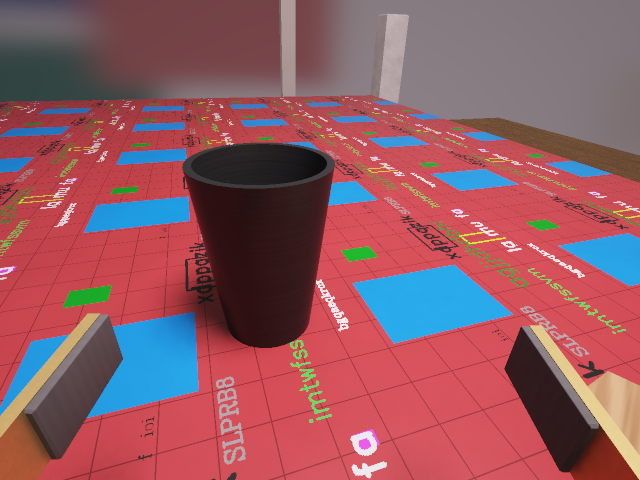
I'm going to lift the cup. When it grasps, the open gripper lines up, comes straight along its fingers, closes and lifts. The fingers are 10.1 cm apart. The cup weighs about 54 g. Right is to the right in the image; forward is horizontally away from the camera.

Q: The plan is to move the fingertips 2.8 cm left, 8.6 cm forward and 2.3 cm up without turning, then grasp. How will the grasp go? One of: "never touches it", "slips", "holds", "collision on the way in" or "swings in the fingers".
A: holds

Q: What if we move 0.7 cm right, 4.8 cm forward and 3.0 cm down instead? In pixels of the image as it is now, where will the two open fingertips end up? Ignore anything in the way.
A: [208, 307] and [453, 314]

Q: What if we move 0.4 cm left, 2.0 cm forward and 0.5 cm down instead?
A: [139, 302] and [463, 311]
